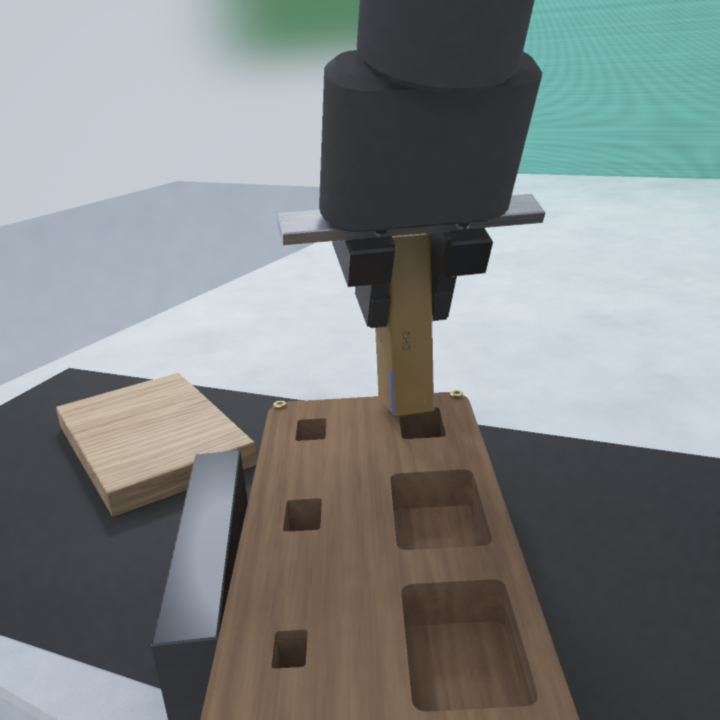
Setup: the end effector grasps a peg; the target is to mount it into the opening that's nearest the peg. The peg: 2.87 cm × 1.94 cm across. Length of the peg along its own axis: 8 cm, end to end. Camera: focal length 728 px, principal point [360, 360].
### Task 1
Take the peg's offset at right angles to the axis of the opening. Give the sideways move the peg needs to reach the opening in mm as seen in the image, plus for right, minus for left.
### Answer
+6.9 mm
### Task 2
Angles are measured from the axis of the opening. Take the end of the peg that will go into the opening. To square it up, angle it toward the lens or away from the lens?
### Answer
Away from the lens
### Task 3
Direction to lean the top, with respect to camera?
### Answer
Toward the camera.
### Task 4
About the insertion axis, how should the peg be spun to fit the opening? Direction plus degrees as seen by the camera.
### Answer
CW 14°
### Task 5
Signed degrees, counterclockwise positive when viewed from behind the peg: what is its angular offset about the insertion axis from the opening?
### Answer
+14
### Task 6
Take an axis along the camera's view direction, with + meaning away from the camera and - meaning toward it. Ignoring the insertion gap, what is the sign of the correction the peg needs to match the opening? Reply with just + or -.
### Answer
-
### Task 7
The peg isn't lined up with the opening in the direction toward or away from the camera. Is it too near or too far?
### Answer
Too far
